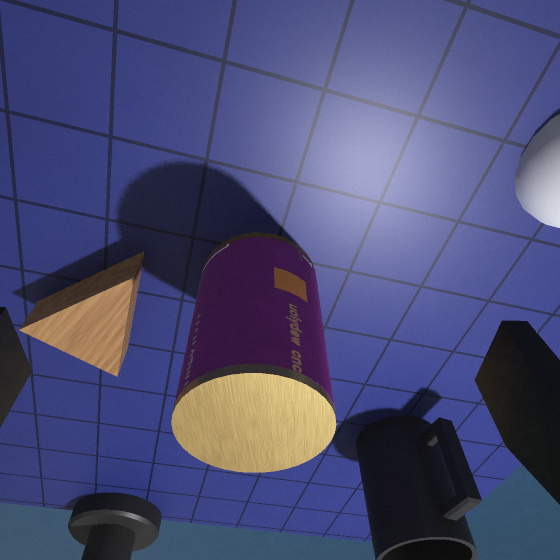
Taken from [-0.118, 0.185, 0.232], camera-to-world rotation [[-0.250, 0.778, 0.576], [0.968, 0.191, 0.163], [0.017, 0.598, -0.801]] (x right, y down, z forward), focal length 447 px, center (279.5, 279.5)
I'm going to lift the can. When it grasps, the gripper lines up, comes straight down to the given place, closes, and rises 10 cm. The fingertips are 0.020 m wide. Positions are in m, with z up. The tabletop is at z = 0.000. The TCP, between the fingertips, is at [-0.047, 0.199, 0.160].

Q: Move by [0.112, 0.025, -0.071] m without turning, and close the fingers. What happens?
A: It's held firmly, and lifts cleanly.

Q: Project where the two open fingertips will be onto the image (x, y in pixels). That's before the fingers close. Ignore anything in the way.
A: [155, 406] and [363, 409]

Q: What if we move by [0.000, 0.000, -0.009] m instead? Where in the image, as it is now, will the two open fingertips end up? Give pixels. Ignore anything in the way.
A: [36, 314] and [473, 326]

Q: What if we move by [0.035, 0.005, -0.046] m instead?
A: [103, 320] and [400, 328]

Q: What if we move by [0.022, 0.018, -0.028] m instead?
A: [129, 338] and [466, 346]
